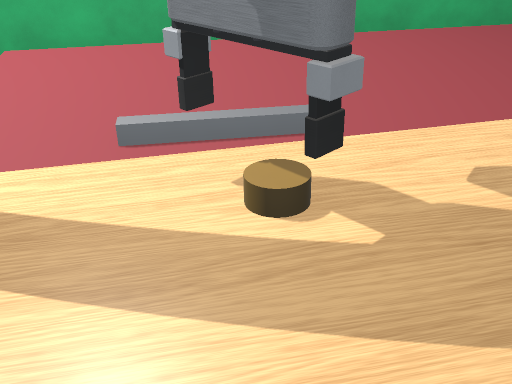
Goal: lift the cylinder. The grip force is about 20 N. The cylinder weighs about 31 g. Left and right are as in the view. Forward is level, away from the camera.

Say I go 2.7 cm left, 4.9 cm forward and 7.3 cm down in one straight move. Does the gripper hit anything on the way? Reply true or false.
true
